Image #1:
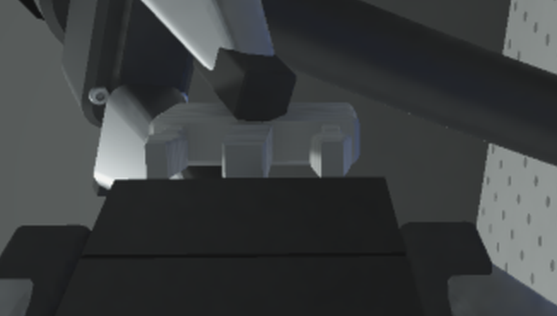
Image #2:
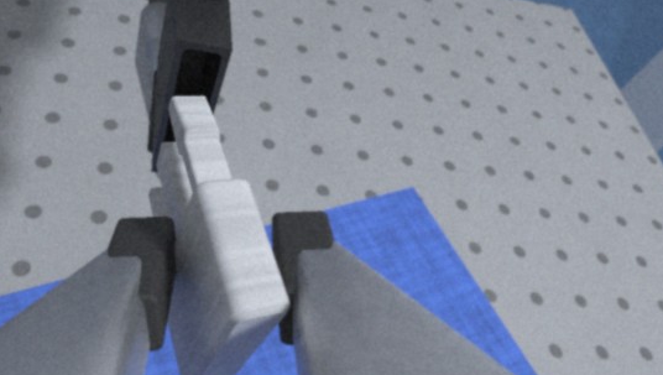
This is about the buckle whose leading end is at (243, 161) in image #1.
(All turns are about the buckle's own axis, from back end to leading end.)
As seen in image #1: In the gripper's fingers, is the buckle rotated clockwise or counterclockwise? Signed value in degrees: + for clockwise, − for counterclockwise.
-17

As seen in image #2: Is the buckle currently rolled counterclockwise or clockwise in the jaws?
Clockwise

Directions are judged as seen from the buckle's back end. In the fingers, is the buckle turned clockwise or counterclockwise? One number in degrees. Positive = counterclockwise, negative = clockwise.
-17

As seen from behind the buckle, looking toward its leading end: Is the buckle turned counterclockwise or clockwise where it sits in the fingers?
Clockwise
